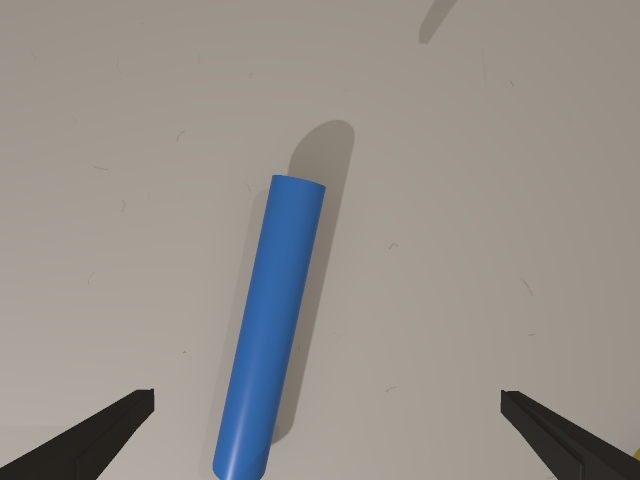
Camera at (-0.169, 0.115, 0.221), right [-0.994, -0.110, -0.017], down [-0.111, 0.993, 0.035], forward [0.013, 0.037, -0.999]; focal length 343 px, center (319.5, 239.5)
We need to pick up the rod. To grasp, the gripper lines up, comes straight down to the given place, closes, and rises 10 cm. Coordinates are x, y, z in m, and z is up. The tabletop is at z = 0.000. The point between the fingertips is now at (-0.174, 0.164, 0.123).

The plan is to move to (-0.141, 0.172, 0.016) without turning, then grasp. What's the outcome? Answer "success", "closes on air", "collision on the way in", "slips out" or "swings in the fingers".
success

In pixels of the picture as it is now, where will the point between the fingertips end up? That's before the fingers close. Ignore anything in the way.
(269, 317)

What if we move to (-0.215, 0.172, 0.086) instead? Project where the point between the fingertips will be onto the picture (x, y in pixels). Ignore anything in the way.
(426, 384)

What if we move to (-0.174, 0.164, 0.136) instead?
(326, 424)
